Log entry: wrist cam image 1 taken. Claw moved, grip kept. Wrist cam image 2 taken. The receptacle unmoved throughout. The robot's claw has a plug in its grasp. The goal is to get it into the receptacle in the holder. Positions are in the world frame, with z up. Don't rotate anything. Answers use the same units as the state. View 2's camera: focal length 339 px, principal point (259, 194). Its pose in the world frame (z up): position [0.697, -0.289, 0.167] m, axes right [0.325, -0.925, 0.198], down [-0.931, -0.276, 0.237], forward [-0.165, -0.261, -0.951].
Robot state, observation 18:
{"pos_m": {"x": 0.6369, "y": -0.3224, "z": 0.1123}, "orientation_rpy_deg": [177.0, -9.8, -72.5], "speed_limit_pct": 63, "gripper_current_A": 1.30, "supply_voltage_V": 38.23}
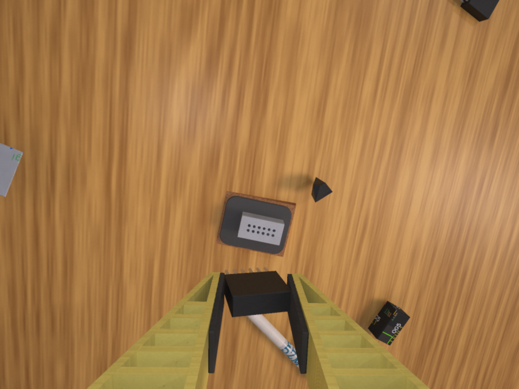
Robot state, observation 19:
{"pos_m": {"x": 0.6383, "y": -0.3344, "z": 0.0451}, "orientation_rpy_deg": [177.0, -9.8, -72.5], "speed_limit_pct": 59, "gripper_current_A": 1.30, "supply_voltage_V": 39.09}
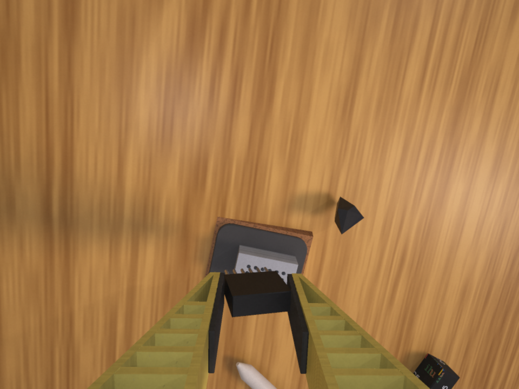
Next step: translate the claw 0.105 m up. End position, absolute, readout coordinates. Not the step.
{"x": 0.6383, "y": -0.3344, "z": 0.1501}
